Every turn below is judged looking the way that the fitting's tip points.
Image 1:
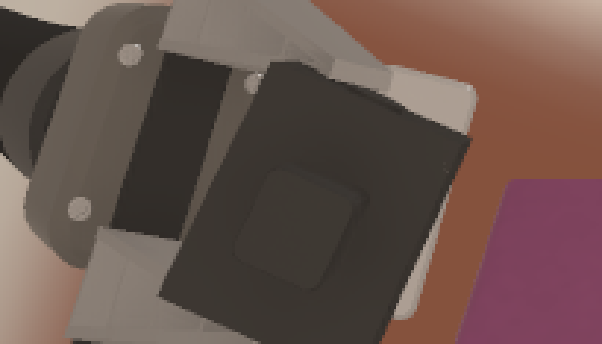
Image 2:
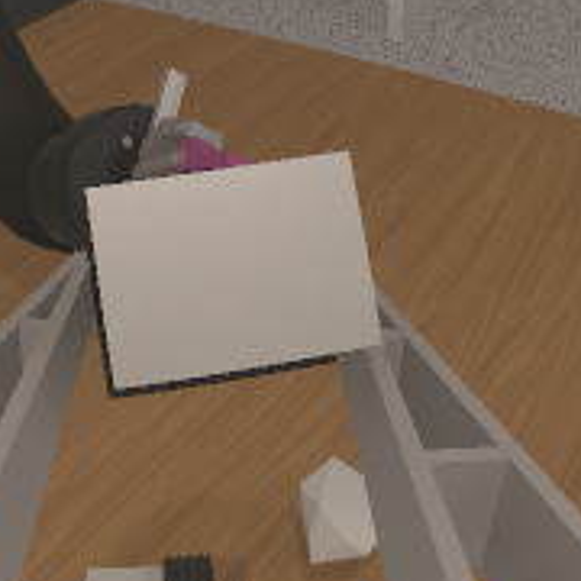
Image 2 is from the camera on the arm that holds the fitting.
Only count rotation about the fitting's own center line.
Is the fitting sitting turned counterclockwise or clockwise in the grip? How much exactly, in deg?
counterclockwise, 11°
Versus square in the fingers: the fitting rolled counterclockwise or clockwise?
counterclockwise
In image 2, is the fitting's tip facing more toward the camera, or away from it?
away
